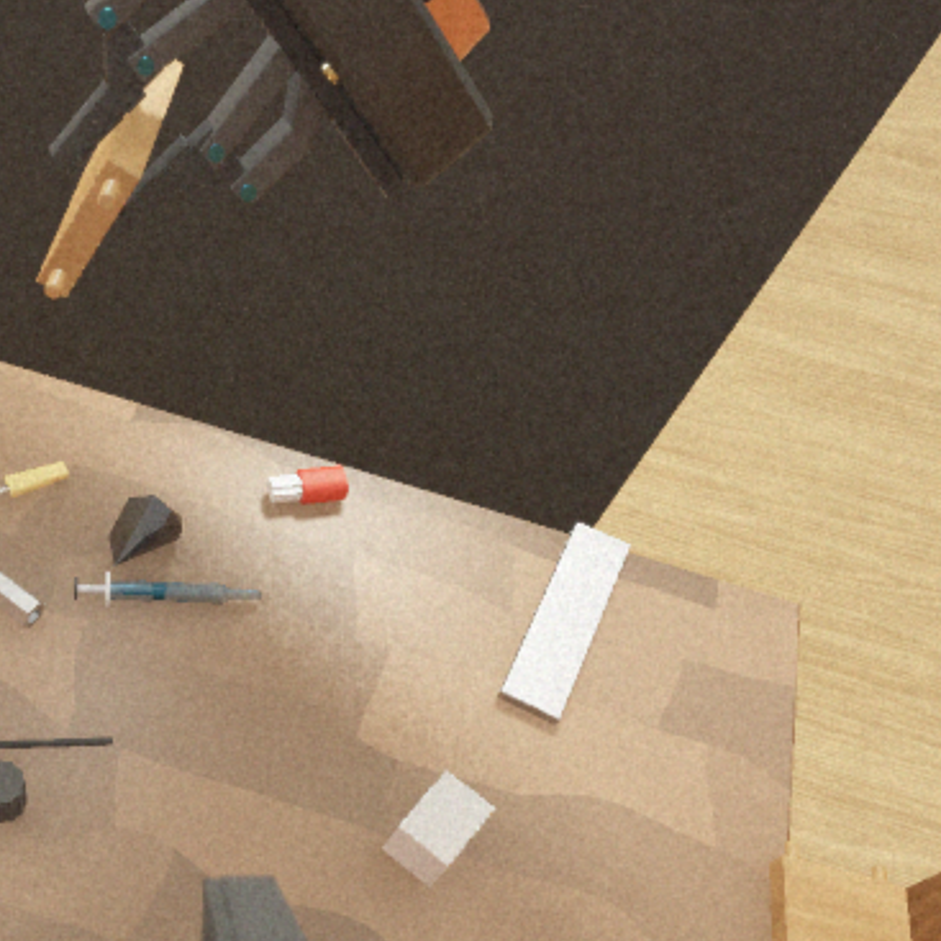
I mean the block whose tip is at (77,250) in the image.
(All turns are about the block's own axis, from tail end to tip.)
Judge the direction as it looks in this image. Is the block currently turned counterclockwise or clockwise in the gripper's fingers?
Counterclockwise

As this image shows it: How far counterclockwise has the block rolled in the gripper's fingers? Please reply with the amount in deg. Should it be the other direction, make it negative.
19
